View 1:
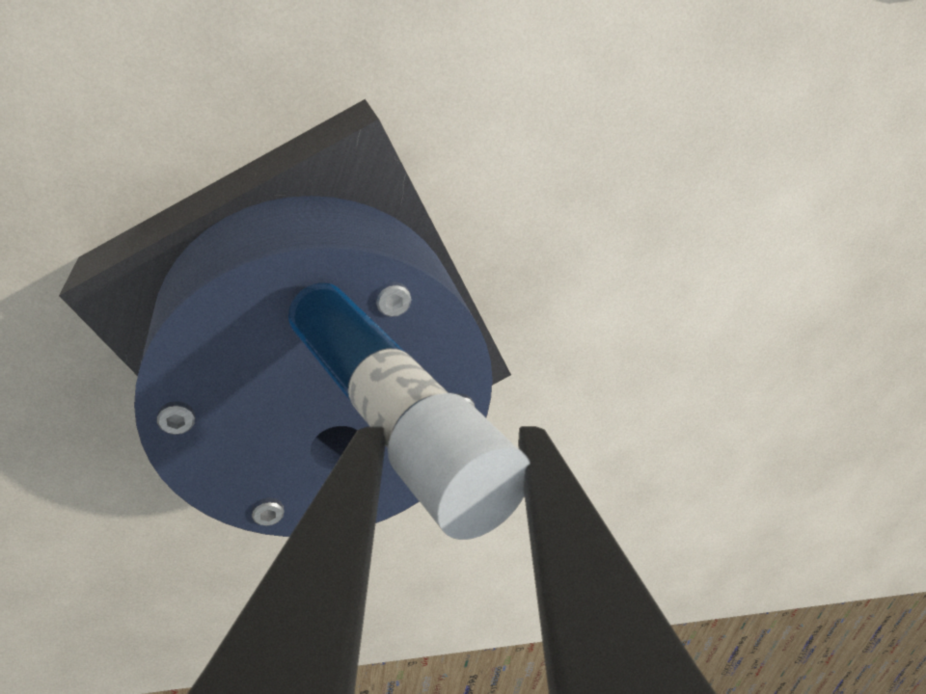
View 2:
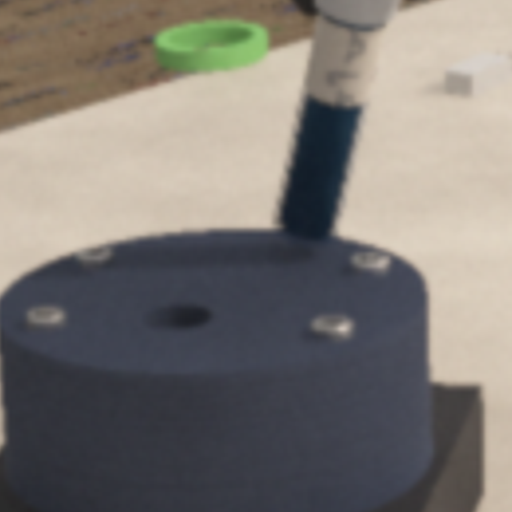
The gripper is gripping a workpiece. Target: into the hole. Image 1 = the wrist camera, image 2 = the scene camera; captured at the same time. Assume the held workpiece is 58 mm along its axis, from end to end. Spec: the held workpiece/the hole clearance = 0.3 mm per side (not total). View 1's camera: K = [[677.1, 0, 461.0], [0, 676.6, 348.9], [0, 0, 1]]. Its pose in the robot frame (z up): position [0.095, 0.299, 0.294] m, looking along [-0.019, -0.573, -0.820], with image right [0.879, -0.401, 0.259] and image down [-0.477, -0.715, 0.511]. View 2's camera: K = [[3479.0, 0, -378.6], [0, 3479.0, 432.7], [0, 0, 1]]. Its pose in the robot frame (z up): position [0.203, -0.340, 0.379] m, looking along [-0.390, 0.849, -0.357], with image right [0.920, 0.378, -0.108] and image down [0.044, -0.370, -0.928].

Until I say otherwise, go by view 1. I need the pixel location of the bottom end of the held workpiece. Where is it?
(316, 309)

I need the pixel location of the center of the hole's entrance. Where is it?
(338, 448)

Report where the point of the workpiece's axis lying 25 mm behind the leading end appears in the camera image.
(374, 372)

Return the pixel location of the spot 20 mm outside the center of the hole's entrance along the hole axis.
(349, 511)

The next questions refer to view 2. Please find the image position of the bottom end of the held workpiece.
(303, 231)

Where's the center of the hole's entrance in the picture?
(177, 317)

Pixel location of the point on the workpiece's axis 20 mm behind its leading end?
(326, 132)

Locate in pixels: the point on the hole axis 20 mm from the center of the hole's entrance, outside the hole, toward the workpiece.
(171, 206)

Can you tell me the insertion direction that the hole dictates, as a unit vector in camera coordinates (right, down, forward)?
[0.11, 0.93, 0.36]

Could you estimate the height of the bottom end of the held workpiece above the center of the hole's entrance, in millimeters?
4 mm

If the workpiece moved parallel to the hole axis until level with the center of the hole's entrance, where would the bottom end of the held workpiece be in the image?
(304, 253)

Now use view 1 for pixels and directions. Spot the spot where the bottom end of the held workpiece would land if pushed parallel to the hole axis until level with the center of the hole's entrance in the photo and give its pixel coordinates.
(315, 299)

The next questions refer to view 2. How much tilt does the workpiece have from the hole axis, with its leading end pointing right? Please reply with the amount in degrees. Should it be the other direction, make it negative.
-13

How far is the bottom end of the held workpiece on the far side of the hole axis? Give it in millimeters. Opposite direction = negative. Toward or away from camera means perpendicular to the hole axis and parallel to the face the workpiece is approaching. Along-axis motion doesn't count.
30

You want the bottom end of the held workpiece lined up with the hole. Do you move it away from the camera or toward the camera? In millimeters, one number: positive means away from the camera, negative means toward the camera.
-30

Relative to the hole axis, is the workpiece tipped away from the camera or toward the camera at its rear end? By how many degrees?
toward, 10 degrees

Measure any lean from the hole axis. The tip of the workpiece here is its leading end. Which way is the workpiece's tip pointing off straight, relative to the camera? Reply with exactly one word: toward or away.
away

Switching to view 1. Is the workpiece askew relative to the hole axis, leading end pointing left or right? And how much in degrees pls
left, 17 degrees

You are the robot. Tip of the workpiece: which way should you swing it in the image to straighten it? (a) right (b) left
a
